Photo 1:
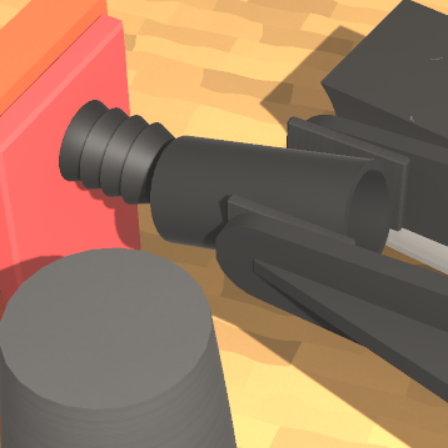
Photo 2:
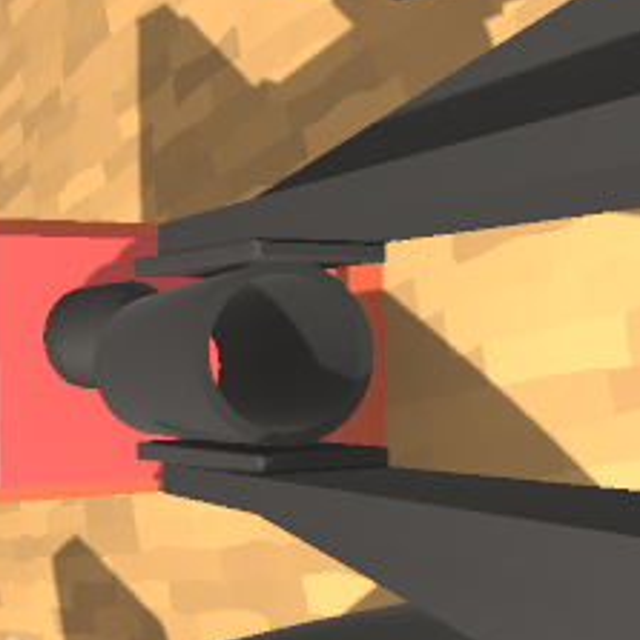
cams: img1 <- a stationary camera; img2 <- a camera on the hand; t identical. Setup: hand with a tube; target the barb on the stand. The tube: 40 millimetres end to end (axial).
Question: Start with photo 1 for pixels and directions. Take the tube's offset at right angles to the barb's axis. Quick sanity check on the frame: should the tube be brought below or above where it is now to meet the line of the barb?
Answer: Above
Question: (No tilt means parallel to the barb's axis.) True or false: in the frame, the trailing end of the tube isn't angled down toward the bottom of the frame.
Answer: True
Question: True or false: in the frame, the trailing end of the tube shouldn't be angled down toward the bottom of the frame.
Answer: False
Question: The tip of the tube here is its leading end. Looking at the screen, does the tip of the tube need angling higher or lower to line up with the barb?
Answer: Higher
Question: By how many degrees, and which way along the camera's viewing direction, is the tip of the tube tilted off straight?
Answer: 10° away from the camera
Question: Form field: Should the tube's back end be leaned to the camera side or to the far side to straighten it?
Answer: The back end should be leaned 10° to the far side.
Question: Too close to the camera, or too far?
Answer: Too close.
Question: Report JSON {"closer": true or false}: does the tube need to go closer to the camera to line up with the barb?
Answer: {"closer": false}
